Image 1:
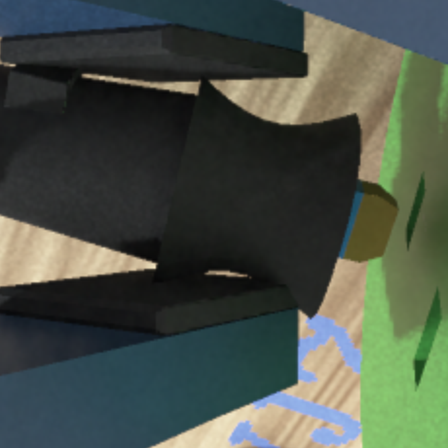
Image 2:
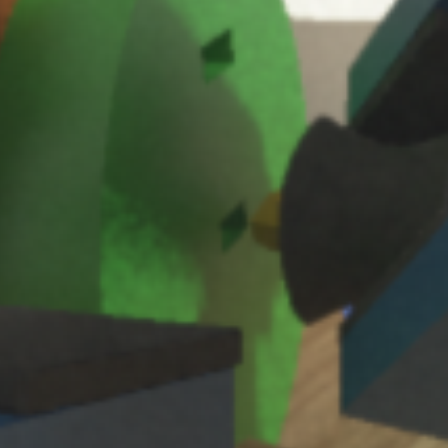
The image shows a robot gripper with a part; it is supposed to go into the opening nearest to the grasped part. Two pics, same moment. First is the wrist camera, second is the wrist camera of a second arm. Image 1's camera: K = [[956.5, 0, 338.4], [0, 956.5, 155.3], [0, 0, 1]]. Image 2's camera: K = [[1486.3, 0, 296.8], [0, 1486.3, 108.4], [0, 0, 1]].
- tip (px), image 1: [389, 228]
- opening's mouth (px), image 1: [415, 211]
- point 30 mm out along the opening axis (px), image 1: [43, 156]
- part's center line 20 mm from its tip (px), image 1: [150, 173]
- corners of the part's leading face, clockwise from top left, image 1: [396, 199], [398, 209], [383, 256], [381, 245]
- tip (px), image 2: [261, 216]
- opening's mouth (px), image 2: [234, 226]
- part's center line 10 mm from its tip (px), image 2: [376, 222]
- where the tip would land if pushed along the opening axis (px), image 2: [241, 216]
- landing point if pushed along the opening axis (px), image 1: [409, 231]

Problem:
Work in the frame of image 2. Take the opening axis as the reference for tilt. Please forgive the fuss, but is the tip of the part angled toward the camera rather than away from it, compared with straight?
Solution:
No

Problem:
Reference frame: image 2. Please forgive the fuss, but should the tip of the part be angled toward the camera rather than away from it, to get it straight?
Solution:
Yes

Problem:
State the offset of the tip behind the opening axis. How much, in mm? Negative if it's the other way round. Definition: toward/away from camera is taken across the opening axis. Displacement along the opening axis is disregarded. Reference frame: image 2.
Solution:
1.8

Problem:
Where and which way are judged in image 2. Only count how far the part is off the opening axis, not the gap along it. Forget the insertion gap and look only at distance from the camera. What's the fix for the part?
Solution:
Move it toward the camera.

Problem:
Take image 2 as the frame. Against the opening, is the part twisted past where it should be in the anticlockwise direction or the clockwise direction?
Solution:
anticlockwise

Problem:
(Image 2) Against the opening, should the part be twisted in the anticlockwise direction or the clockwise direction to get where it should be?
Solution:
clockwise

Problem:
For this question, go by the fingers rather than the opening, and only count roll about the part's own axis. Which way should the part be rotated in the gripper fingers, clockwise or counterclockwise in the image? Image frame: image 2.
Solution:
Counterclockwise

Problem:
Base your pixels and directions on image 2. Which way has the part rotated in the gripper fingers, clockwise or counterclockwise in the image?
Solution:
Clockwise
